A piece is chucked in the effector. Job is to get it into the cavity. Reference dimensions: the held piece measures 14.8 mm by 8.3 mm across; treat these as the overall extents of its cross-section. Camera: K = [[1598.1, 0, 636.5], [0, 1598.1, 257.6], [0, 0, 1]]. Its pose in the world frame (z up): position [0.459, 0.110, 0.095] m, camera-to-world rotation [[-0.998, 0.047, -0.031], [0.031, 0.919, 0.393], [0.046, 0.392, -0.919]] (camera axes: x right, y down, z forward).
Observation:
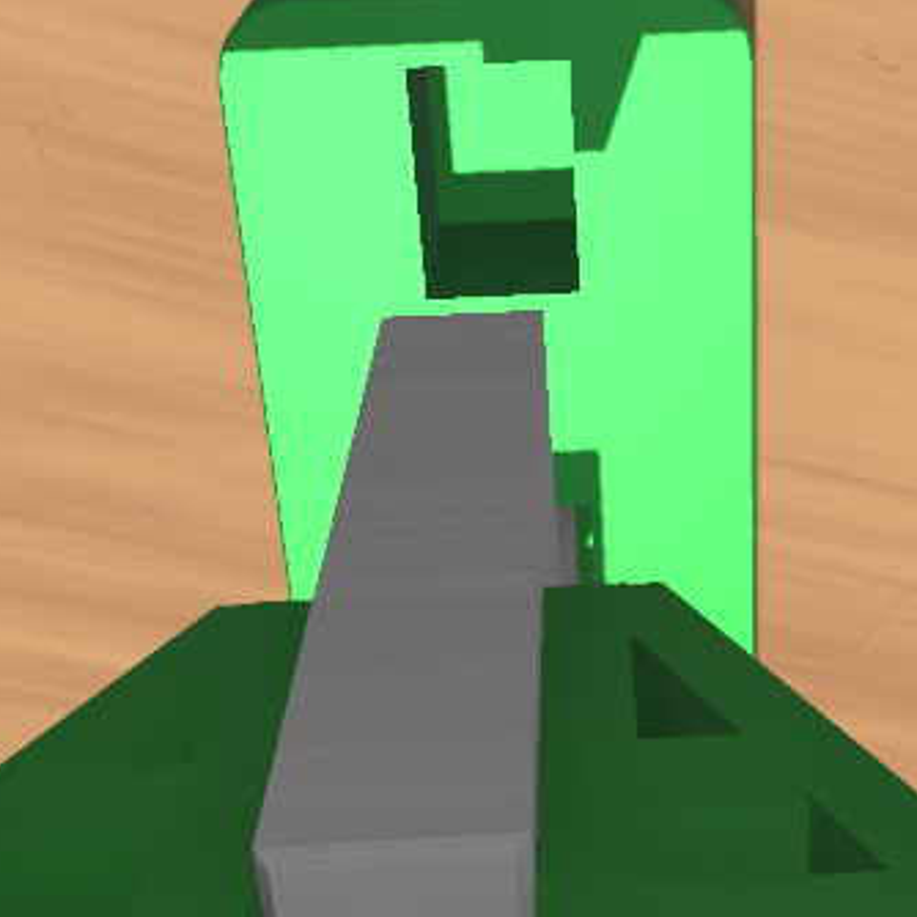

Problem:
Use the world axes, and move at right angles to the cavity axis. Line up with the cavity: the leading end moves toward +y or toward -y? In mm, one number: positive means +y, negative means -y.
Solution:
-1

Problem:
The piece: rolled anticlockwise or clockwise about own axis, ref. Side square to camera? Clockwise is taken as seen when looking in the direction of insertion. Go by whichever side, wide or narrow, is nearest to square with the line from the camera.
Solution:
anticlockwise

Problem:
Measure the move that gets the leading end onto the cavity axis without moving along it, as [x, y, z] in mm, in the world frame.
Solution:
[-0.1, -1.4, 0.0]

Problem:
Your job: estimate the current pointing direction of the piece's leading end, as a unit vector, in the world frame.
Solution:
[0.00, 0.00, -1.00]

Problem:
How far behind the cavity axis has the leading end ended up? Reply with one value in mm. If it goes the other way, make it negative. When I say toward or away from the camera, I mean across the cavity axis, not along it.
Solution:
1

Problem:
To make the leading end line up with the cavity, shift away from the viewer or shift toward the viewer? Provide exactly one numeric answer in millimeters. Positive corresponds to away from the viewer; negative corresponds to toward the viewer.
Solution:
-1

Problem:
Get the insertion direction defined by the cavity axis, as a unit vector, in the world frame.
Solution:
[0.00, 0.00, -1.00]
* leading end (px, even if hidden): [473, 434]
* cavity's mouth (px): [495, 183]
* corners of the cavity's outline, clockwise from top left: [404, 67], [568, 60], [580, 292], [425, 299]
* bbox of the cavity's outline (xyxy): [404, 60, 580, 299]
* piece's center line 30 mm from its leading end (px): [431, 842]
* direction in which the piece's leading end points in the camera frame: [-0.04, -0.39, 0.92]
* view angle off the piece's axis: 29°
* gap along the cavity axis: 34 mm
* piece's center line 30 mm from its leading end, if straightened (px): [433, 844]
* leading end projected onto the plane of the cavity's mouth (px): [495, 202]
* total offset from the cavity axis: 1 mm
